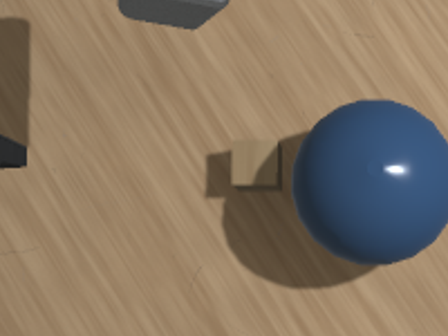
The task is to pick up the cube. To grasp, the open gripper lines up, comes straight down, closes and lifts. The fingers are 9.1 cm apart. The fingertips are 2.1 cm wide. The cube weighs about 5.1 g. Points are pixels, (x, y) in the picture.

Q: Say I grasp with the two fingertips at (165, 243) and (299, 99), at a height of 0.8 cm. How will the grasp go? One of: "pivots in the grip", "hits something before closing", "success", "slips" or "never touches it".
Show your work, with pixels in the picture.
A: Way in: clear.
The fingers overlap it by 1.3 cm from their tips.
Width at the pads: 2.8 cm
Once gripped, the pads press on it head-on.
Weight: about 5.1 g
Center of mass: (257, 166), 0.5 cm horizontally from the middle of where it's gripped
The pads can hold that.
Answer: success
